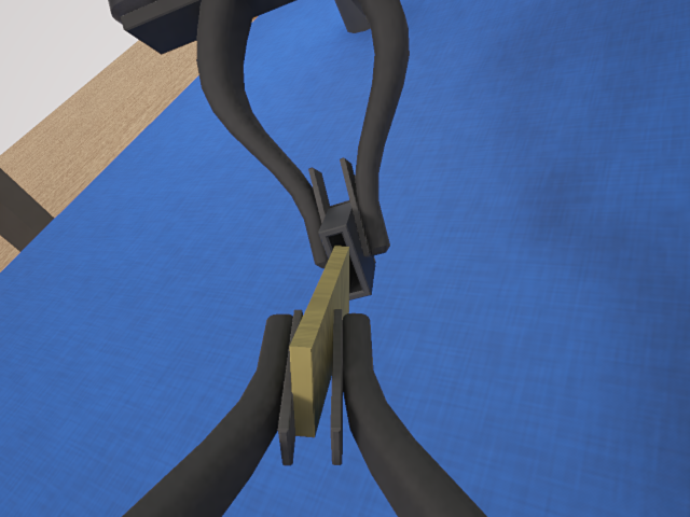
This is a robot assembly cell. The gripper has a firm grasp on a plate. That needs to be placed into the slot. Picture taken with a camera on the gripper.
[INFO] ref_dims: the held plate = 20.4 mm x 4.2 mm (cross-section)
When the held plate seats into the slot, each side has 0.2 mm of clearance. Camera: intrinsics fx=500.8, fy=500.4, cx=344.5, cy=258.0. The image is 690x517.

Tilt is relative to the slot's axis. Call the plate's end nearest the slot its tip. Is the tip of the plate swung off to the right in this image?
Yes.

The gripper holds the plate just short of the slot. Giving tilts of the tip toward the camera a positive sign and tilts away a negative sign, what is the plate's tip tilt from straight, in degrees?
-3°

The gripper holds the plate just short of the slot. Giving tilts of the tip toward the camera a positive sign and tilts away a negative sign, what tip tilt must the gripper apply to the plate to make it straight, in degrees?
+3°

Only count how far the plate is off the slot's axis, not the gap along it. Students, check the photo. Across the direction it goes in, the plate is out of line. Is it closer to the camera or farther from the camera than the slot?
Closer

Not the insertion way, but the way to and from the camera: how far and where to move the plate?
1.9 mm farther from the camera

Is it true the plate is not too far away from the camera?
Yes

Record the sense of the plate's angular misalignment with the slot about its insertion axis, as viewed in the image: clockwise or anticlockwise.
clockwise

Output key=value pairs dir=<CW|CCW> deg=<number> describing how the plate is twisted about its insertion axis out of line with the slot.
dir=CW deg=18

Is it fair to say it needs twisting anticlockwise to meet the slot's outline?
Yes
